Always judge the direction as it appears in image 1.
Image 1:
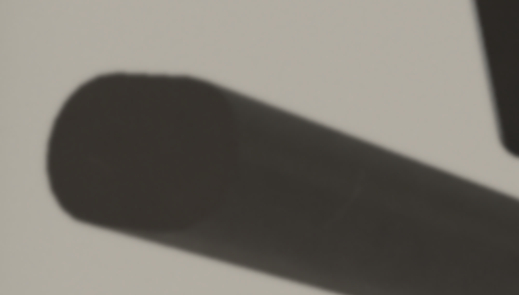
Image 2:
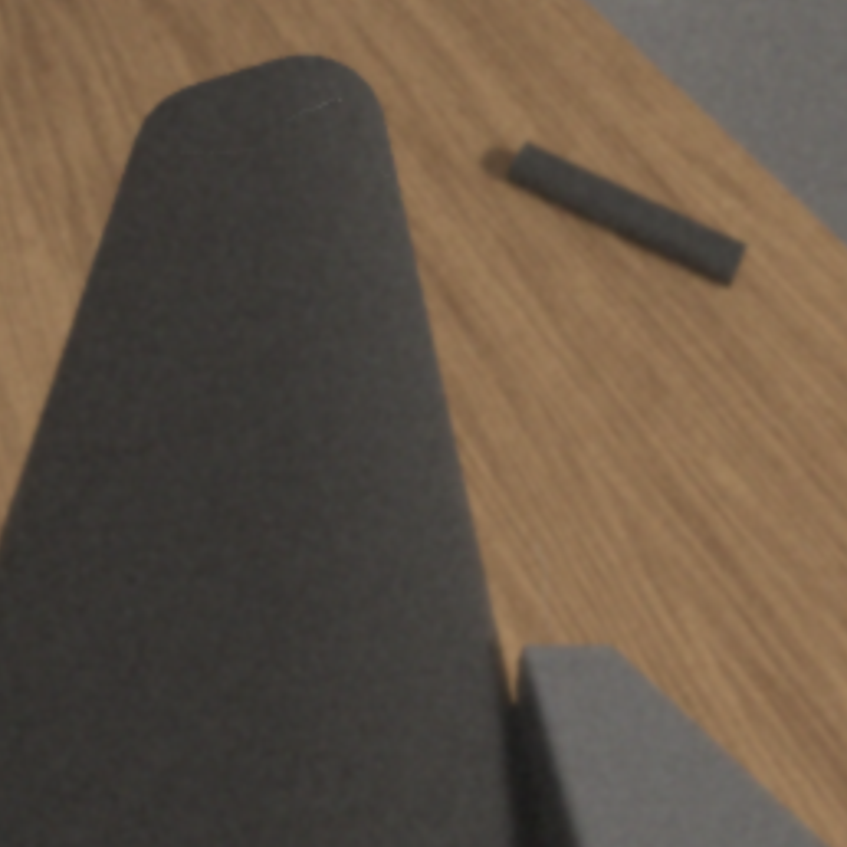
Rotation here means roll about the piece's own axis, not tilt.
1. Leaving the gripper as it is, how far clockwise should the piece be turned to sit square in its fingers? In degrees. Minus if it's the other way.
-18
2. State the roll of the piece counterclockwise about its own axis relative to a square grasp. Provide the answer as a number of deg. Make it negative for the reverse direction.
-18
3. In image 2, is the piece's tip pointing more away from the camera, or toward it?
away
